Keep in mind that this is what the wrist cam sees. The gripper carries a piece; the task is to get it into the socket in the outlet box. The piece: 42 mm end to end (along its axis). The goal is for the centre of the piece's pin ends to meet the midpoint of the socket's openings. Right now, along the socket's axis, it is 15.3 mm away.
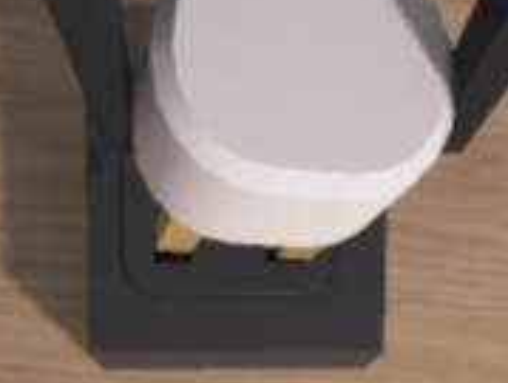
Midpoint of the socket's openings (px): (229,197)
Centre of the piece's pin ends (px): (233,188)
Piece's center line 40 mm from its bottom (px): (309,68)
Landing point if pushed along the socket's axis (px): (231,216)
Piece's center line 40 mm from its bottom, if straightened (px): (243,81)

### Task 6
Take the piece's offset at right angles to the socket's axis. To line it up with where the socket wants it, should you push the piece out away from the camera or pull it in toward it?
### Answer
Push out

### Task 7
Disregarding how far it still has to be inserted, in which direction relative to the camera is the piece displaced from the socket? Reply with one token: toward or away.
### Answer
toward

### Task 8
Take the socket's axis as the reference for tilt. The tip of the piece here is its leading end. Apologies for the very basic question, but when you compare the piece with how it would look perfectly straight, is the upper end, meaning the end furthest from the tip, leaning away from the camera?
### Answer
Yes

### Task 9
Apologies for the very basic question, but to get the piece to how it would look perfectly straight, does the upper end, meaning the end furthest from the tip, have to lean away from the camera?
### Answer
No

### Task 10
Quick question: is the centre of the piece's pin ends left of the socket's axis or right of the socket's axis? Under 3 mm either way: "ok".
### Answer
ok
